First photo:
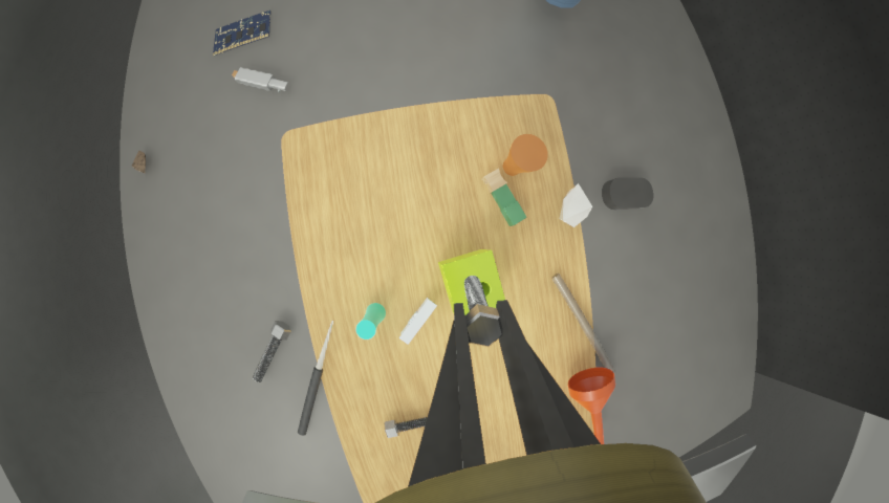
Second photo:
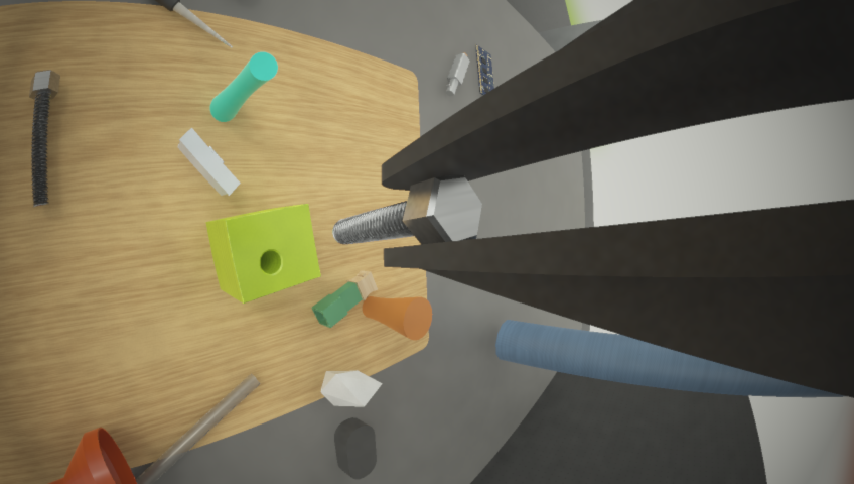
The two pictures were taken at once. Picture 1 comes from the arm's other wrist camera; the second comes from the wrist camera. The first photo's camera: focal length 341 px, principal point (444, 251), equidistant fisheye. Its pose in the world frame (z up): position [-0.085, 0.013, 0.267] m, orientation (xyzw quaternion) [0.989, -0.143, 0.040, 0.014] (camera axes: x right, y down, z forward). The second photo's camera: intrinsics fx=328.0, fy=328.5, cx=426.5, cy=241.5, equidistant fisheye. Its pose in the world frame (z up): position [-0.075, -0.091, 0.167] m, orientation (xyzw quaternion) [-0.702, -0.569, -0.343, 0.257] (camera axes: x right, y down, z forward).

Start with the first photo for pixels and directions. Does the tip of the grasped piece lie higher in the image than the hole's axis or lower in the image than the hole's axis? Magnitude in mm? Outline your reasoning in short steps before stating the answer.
Tip at (472, 282), hole at (482, 289)
Gap along the axis ≈ 43.9 mm
Pushed straight in, it lands at (462, 276)
Its miss has a component of 13.7 px toward the top of the picture
Scale that way ≈ 1.35 px/mm
Offset = 13.7 / 1.35 = 10.1 mm
Answer: 10.1 mm higher
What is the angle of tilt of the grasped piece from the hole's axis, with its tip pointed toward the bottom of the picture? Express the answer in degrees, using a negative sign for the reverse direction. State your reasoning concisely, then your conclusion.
Tip at (472, 282)
50 mm back along its center line: (481, 317)
If it were straight, that would be at (489, 294)
The difference has a component of 23.8 px toward the bottom of the picture
At about 2.12 px/mm, that's 23.8 / 2.12 = 11.2 mm
Its rear end leans asin(11.2 / 50) = 13° that way, so its tip points toward the top of the picture
Answer: -13
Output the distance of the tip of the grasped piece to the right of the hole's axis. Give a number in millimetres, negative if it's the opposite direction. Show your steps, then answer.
Tip at (472, 282), hole at (482, 289)
Gap along the axis ≈ 43.9 mm
Pushed straight in, it lands at (462, 276)
Its miss has a component of 20.8 px to the left
Scale that way ≈ 1.34 px/mm
Offset = 20.8 / 1.34 = 15.5 mm
Answer: -15.5
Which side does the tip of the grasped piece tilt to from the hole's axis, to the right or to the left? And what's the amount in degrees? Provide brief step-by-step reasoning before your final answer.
Tip at (472, 282)
50 mm back along its center line: (481, 317)
If it were straight, that would be at (489, 294)
The difference has a component of 7.7 px to the left
At about 2.12 px/mm, that's 7.7 / 2.12 = 3.6 mm
Its rear end leans asin(3.6 / 50) = 4° that way, so its tip points to the right
Answer: 4° right
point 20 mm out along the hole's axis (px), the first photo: (488, 293)
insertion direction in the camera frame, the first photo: [-0.08, -0.02, 1.00]
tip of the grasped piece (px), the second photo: (343, 232)
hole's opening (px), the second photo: (271, 262)
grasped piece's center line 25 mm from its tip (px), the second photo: (374, 225)
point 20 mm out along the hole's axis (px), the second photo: (289, 266)
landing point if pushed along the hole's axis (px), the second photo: (291, 231)
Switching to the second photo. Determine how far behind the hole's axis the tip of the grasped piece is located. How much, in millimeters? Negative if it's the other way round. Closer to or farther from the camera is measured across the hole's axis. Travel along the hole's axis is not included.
9.6
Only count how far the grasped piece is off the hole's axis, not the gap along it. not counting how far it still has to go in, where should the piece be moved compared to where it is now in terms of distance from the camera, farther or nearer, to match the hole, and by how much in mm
nearer, 9.6 mm
